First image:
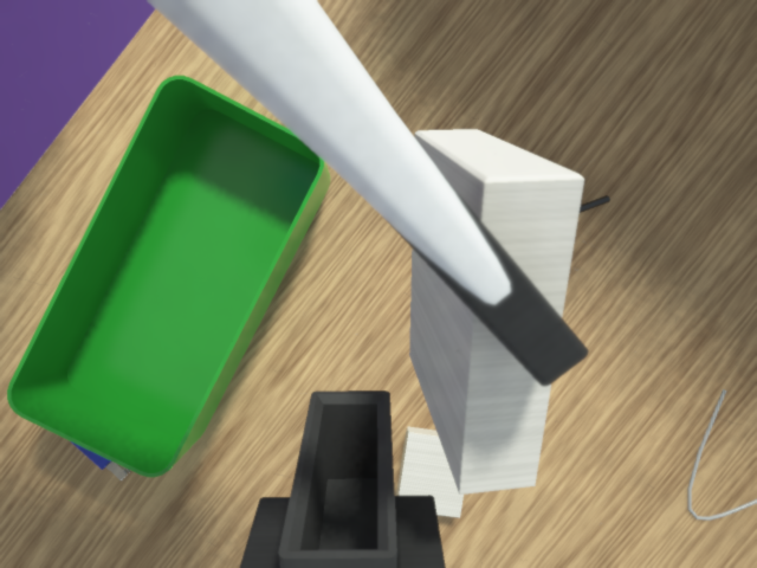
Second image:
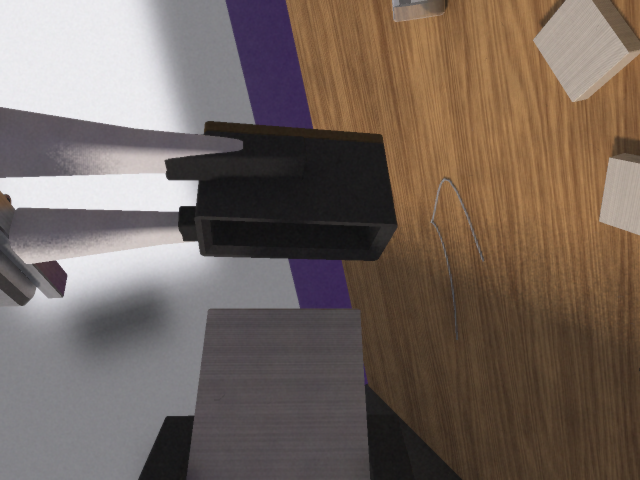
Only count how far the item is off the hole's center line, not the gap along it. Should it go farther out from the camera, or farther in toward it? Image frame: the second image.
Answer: Farther in toward the camera, 26.1 mm.
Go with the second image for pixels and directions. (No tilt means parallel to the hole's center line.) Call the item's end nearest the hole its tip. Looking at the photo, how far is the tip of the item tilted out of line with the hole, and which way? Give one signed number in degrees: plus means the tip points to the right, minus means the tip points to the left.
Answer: 3°
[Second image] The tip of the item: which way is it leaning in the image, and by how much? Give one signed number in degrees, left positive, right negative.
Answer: -3°
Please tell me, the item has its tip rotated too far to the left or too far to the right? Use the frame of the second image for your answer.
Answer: Too far to the right.
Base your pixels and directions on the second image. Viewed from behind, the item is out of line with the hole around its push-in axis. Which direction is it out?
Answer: Counterclockwise
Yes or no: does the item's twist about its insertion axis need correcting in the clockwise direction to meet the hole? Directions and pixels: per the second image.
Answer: Yes
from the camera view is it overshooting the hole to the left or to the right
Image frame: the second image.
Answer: to the left
